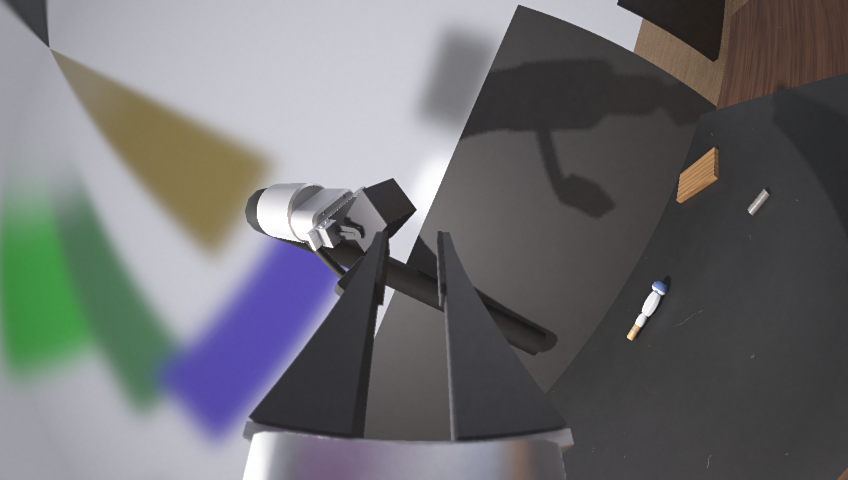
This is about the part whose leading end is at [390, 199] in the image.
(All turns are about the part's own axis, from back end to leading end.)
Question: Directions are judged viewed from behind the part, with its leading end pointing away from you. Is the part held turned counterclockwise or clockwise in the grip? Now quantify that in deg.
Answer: counterclockwise, 15 degrees
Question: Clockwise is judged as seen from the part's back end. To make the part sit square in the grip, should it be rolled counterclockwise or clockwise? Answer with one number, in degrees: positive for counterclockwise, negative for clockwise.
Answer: -15
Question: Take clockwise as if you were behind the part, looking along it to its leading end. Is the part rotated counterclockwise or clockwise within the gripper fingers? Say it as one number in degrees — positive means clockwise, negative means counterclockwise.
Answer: -15
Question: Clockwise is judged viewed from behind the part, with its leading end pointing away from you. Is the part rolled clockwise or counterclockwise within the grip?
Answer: counterclockwise
